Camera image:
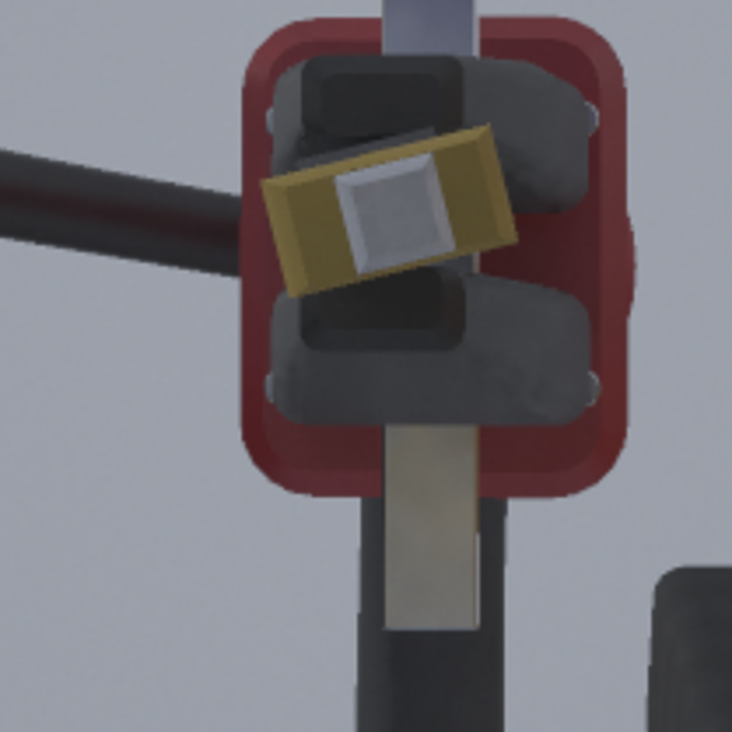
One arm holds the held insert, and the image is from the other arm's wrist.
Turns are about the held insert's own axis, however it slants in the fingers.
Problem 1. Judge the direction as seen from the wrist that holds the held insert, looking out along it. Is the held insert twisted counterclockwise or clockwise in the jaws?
clockwise
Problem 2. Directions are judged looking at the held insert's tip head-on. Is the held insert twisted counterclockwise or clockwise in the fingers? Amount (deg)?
14° counterclockwise
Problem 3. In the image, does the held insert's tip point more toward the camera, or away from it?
toward
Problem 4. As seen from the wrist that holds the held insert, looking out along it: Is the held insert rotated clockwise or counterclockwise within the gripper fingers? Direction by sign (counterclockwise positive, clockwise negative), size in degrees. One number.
-14
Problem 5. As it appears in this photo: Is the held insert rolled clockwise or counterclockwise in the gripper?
counterclockwise
